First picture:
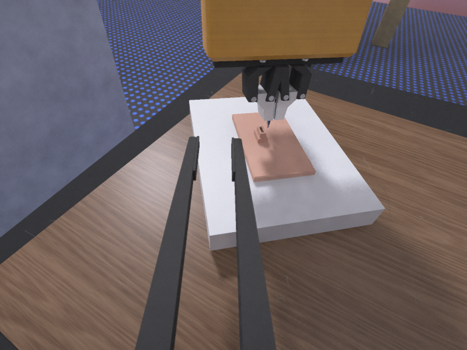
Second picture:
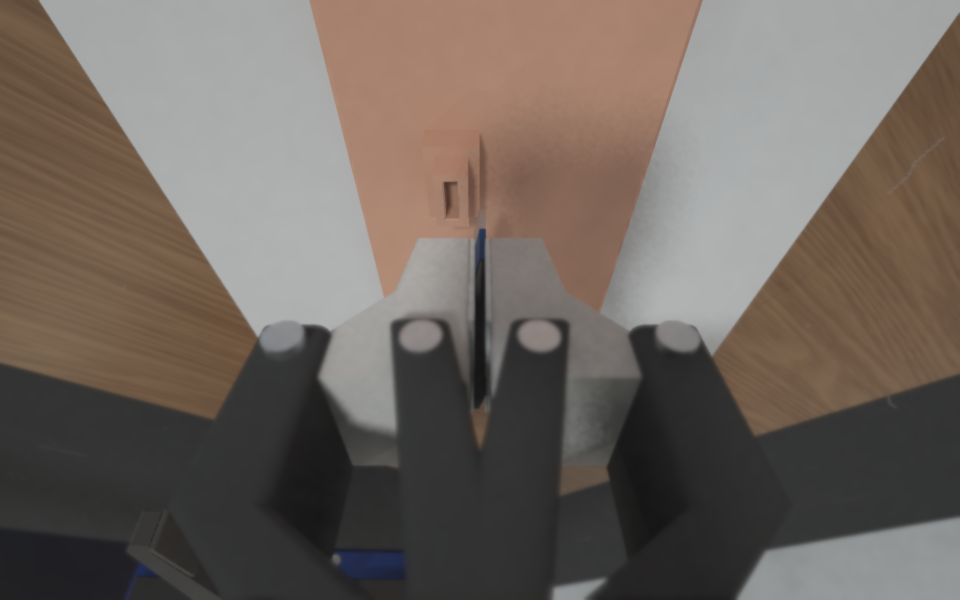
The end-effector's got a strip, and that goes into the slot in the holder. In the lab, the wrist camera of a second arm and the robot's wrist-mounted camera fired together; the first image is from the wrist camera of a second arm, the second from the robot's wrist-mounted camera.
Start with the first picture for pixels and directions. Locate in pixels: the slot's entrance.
(261, 129)

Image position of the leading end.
(267, 125)

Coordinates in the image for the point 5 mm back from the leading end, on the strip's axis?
(268, 121)

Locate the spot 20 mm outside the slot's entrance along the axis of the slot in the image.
(264, 112)

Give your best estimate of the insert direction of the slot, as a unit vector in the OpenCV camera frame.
[-0.05, 0.67, 0.74]

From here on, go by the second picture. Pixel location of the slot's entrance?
(451, 201)

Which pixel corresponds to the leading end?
(479, 222)

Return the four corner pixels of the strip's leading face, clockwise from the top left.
(479, 209), (485, 209), (479, 234), (473, 234)

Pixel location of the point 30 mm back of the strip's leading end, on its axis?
(480, 388)

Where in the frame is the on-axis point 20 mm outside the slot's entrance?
(447, 285)

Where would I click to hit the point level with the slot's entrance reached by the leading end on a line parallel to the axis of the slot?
(479, 203)

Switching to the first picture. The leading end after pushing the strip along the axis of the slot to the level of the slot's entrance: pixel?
(266, 129)

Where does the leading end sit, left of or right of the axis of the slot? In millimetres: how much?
right, 5 mm

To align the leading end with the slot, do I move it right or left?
left

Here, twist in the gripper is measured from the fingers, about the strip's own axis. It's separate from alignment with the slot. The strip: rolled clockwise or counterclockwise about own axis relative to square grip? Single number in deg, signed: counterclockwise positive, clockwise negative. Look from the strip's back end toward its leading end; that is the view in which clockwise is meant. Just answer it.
-9

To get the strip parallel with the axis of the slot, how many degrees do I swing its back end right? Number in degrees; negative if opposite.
-4

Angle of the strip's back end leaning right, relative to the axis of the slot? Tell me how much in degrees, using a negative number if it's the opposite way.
4

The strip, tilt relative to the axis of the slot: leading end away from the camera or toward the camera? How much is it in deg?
away, 9°

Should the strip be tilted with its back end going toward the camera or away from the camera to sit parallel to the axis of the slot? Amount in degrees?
away, 9°

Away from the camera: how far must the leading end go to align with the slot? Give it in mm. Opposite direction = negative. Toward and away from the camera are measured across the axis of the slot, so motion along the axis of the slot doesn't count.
-2

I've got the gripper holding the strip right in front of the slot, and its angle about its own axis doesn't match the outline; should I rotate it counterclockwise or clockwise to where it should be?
Rotate it 9° counterclockwise.

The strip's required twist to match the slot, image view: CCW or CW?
CCW

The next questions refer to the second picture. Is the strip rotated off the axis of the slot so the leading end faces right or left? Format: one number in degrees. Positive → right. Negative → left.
-1
